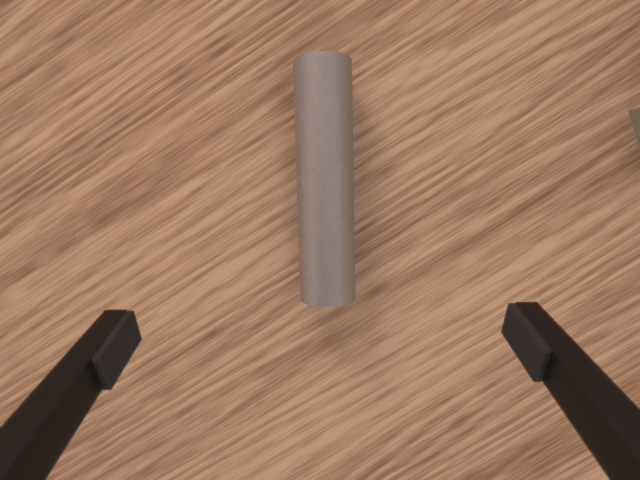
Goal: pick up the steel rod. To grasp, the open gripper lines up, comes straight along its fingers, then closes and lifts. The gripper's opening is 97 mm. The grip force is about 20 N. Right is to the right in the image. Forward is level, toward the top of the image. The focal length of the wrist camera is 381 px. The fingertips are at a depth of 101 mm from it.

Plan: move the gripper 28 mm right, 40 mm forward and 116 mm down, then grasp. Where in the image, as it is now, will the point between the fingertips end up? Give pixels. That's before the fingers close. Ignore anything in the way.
[369, 183]

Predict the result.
It's held firmly, and lifts cleanly.

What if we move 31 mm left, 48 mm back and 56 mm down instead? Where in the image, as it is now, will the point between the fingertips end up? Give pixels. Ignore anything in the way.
[247, 388]

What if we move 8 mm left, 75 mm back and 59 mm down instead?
[301, 440]

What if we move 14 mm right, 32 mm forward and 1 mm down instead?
[373, 199]

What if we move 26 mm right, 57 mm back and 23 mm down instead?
[396, 458]
